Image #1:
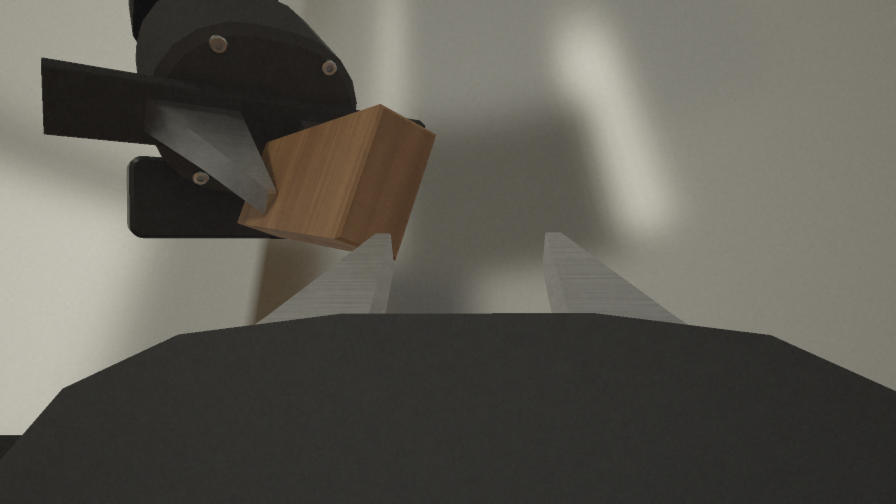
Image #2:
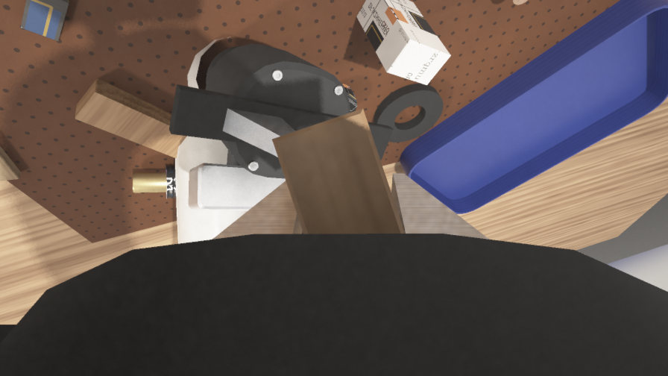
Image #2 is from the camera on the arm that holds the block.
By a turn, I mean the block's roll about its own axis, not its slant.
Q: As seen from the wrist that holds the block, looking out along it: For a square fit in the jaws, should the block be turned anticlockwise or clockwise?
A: clockwise
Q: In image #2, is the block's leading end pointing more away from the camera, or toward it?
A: away
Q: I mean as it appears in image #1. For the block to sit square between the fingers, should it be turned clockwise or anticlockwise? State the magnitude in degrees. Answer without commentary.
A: 18 degrees anticlockwise
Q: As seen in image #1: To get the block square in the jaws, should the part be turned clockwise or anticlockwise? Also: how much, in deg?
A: 18 degrees anticlockwise
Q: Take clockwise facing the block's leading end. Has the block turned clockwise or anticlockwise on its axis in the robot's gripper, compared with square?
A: clockwise
